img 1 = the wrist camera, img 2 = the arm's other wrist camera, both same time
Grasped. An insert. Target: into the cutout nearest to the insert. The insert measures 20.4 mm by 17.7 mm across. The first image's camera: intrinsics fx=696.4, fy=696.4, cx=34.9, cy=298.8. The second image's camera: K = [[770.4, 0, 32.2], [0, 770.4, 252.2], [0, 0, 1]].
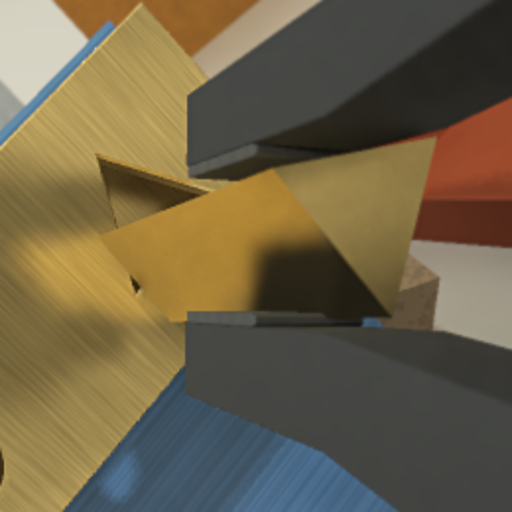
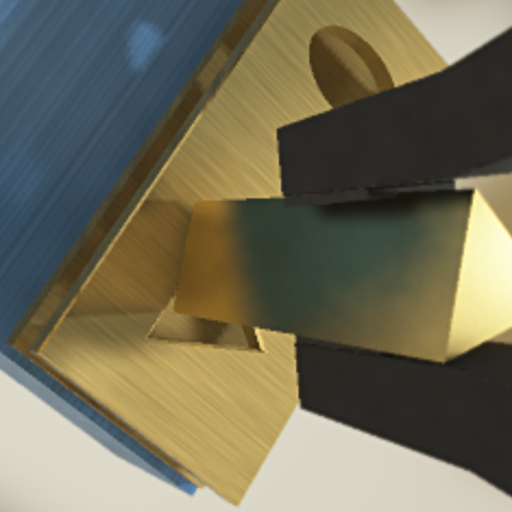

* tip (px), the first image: (156, 257)
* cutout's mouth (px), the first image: (154, 215)
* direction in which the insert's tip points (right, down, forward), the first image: [-0.24, 0.04, 0.97]
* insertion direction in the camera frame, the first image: [-0.27, 0.01, 0.96]
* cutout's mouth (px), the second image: (212, 305)
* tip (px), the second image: (209, 263)
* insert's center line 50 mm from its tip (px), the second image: (458, 281)
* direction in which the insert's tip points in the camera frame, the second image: [-0.40, -0.03, 0.91]
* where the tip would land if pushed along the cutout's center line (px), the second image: (207, 263)
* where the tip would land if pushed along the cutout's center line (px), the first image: (155, 258)
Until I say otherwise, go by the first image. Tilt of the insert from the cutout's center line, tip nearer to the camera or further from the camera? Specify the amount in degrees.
further, 1 degree
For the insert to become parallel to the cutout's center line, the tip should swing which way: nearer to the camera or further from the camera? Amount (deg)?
nearer, 1 degree
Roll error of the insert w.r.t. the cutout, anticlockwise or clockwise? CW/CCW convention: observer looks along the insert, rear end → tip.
anticlockwise
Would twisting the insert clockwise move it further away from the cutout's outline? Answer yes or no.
No
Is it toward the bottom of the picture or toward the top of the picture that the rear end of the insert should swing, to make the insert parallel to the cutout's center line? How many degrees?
down, 2 degrees
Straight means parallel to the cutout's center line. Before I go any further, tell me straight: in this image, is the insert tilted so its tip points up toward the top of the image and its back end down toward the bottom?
No
